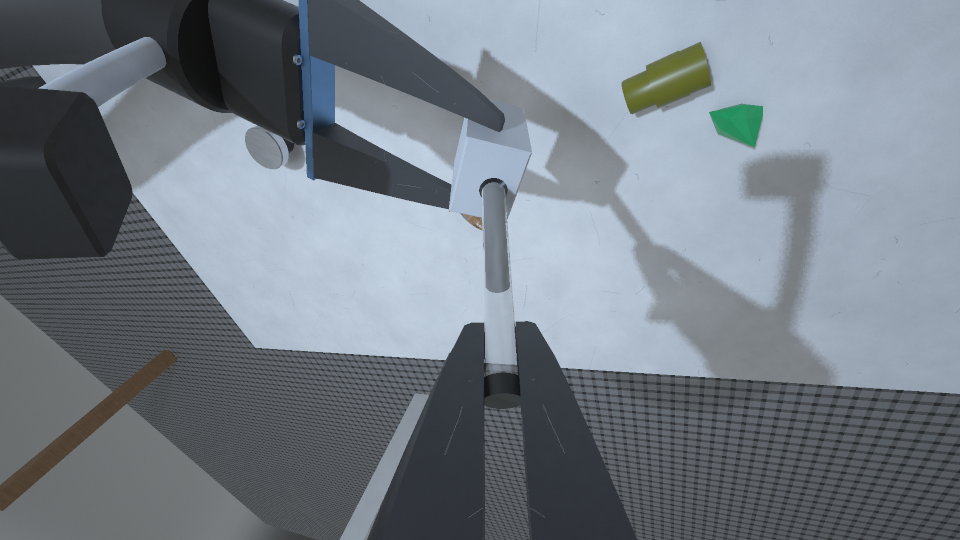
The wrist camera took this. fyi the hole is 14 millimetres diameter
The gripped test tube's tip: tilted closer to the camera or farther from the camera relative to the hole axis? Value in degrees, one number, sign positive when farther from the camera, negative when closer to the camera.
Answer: -8.6
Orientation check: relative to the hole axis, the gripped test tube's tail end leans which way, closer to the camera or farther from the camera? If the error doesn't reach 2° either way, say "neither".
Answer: farther
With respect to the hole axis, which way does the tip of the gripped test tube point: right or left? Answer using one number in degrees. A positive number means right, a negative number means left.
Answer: -0.7
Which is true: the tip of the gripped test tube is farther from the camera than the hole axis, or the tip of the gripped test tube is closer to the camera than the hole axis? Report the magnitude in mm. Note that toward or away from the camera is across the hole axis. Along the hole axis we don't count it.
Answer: closer, 0.4 mm
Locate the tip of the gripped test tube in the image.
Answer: [493, 190]
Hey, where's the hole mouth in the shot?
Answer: [493, 190]
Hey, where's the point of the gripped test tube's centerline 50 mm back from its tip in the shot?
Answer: [497, 271]
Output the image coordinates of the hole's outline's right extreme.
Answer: [507, 190]
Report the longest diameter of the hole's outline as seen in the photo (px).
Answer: 29 px
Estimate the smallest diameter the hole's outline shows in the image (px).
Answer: 25 px
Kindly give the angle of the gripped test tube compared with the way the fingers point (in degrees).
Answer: 8.8°
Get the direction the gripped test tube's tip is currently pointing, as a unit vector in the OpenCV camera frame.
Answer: [-0.01, -0.78, 0.62]
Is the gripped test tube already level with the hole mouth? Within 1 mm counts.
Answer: yes
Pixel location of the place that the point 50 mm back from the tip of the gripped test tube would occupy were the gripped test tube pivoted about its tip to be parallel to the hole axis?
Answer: [495, 258]
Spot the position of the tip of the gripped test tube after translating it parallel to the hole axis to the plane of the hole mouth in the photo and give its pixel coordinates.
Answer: [493, 189]
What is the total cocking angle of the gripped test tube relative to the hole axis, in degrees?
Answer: 8.6°
